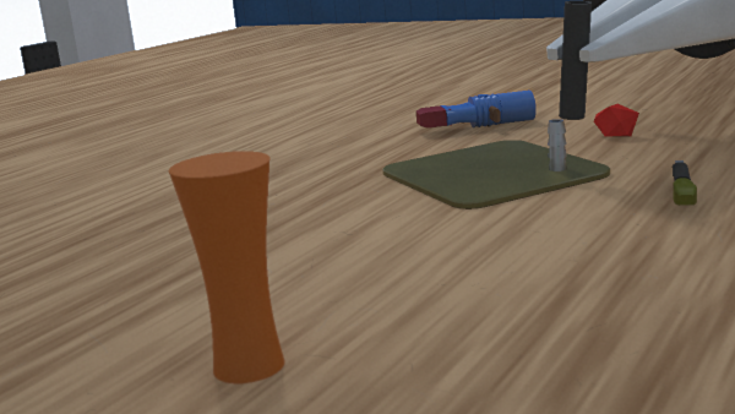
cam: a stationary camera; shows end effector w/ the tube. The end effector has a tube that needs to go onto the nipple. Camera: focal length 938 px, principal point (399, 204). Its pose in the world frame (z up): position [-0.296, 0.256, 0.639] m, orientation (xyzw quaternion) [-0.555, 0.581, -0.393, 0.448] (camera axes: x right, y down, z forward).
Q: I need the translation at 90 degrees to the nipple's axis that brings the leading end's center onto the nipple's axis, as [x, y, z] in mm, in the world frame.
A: [4.5, 6.2, 0.0]

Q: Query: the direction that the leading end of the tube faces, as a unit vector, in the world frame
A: [0.05, 0.08, -1.00]

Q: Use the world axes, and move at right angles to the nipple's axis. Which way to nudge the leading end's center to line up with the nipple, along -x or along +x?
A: +x

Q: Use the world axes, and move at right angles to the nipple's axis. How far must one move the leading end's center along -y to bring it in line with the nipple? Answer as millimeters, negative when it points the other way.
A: -6

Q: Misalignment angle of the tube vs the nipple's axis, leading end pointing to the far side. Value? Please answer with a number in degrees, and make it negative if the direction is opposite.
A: 2

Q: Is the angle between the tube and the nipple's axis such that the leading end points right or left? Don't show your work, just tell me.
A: Left

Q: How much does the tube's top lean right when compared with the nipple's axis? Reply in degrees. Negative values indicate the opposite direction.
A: 5

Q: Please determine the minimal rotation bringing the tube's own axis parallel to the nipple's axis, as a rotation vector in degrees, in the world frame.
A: [-4, 3, 0]

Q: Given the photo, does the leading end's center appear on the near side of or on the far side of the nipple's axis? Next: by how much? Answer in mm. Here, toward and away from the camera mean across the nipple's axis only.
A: Can't tell exactly from this view: somewhere between 7 mm to the near side and 4 mm to the far side. A closer look or another angle would help.
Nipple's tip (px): (556, 120)
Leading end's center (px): (571, 117)
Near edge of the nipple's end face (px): (556, 122)
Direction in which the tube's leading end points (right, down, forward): [0.01, 0.94, 0.34]
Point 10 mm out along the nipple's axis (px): (555, 98)
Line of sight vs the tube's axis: 76°
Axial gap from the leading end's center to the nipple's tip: 2 mm
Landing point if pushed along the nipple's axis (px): (571, 121)
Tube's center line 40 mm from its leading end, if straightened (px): (568, 24)
